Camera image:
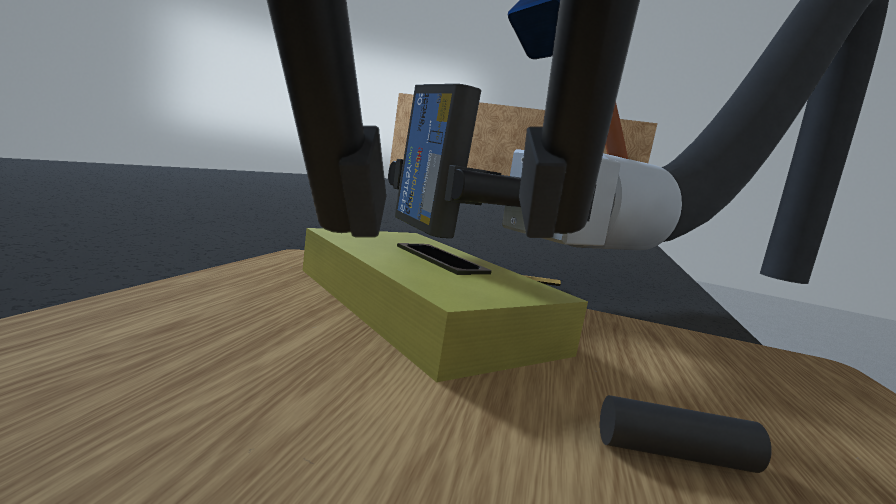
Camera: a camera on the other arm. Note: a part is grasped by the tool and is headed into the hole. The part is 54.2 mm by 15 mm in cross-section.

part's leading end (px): (422, 226)
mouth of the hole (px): (441, 255)
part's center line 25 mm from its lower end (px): (429, 183)
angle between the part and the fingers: 90 deg
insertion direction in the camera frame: [-0.15, 0.97, 0.19]
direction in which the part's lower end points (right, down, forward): [-0.18, 0.96, 0.22]
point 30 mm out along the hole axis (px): (449, 201)
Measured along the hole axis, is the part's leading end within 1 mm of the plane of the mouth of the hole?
no
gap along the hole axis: 0.012 m
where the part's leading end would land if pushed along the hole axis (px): (419, 246)
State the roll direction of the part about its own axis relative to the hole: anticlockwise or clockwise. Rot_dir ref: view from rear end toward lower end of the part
clockwise
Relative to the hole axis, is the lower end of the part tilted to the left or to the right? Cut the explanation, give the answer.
left
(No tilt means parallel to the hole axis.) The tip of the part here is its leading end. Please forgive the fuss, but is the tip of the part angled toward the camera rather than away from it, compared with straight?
No
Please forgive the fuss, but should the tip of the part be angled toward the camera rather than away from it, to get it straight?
Yes
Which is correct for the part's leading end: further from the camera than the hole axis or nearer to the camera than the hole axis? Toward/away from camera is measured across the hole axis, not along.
further
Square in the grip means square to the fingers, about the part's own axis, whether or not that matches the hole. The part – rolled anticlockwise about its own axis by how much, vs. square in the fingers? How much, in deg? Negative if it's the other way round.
0
